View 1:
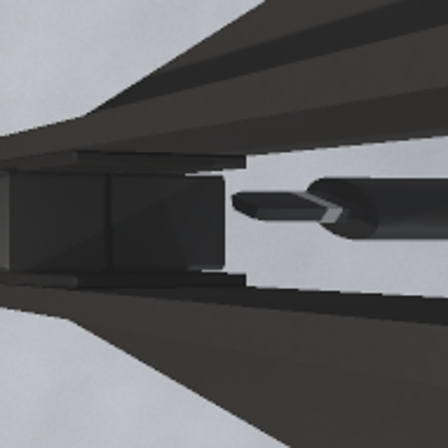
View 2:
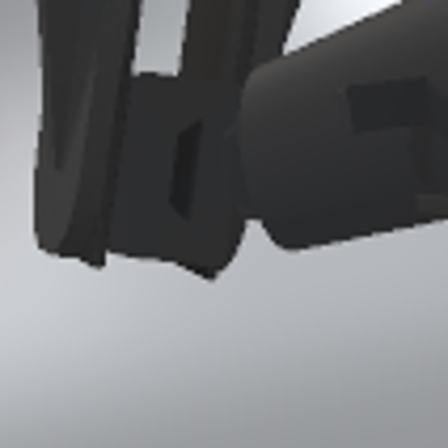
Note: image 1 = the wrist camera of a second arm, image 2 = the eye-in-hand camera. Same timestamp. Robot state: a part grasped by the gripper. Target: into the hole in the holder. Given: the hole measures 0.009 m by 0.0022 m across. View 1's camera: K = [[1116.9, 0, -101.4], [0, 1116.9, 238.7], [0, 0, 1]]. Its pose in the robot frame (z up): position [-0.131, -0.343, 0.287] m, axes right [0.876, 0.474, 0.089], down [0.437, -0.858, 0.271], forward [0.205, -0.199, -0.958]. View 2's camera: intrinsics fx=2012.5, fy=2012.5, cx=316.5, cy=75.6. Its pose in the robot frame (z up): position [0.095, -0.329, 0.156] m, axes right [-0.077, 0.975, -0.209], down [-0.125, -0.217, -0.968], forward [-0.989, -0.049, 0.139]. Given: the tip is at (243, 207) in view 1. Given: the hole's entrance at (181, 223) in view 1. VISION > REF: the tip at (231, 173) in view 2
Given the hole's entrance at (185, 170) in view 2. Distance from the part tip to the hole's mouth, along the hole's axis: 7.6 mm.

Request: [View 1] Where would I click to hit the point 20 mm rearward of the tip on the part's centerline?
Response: (413, 208)
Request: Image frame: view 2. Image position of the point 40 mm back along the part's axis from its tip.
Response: (429, 107)
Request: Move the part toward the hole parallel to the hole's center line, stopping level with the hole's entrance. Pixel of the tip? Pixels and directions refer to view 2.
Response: (204, 170)
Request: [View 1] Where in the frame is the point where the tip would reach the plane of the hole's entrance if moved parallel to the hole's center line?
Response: (181, 206)
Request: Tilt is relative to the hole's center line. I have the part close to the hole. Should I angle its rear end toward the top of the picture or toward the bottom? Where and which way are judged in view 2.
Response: Bottom
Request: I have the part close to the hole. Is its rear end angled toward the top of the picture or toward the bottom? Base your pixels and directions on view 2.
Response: Top
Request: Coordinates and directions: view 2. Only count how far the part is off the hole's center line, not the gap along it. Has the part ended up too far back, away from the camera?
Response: Yes
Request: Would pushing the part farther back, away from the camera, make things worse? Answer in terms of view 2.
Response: Yes
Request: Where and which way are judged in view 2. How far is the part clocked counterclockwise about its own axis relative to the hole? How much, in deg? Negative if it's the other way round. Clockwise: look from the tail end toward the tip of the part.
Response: 14
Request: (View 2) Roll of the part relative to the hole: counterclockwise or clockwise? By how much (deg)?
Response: counterclockwise, 14 degrees
